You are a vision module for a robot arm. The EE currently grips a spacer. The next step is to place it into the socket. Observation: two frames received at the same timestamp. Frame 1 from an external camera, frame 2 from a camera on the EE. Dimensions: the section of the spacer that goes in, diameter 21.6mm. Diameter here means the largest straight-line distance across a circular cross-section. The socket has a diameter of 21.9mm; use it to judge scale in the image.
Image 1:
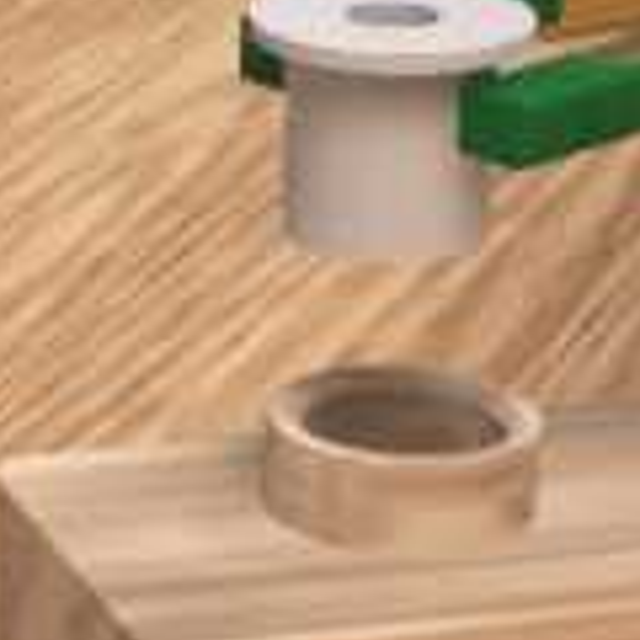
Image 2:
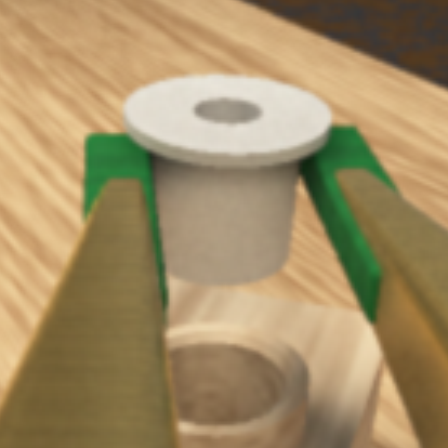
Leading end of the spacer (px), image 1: [387, 229]
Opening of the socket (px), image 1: [404, 413]
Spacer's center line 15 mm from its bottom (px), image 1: [390, 88]
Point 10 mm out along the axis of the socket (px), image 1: [409, 324]
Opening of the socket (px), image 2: [213, 375]
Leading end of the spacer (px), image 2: [216, 248]
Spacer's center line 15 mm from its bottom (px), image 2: [224, 159]
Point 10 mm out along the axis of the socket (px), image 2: [217, 325]
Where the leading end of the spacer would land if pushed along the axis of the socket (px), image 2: [210, 358]
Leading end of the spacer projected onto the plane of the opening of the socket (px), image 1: [376, 423]
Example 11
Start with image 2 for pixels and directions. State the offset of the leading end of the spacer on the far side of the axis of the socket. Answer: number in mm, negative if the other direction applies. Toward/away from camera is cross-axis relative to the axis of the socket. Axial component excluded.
4.4
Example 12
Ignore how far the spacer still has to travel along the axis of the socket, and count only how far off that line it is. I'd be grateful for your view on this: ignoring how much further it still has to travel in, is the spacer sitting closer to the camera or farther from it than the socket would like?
farther
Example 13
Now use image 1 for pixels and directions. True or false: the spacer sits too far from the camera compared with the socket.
False
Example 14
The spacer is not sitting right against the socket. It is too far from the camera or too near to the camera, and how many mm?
Too near to the camera, by 3.4 mm.
